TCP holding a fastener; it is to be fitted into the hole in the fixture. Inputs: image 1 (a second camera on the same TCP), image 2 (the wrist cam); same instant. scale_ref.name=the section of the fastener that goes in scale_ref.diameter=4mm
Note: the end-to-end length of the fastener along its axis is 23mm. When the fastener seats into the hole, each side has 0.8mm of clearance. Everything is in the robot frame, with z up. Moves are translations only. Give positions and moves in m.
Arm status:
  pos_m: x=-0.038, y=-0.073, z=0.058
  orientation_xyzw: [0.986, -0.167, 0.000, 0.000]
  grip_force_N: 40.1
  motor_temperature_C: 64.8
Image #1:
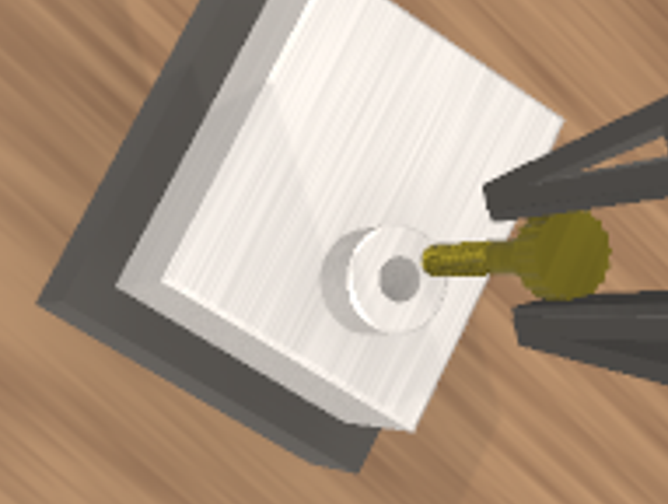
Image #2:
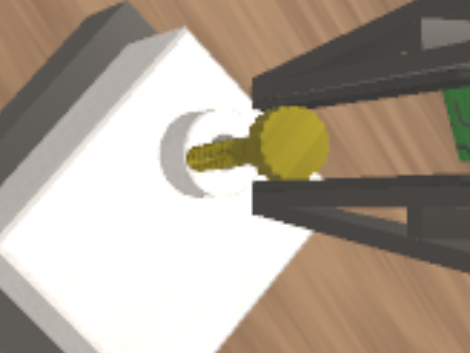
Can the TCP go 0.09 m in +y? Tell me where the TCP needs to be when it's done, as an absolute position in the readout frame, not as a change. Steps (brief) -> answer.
Now at x=-0.038, y=-0.073, z=0.058
Move by x=0.000, y=0.090, z=0.000
x: -0.038 + 0.000 = -0.038
y: -0.073 + 0.090 = 0.017
z: 0.058 + 0.000 = 0.058
=> x=-0.038, y=0.017, z=0.058

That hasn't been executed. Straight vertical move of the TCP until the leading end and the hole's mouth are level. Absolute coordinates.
x=-0.038, y=-0.073, z=0.058
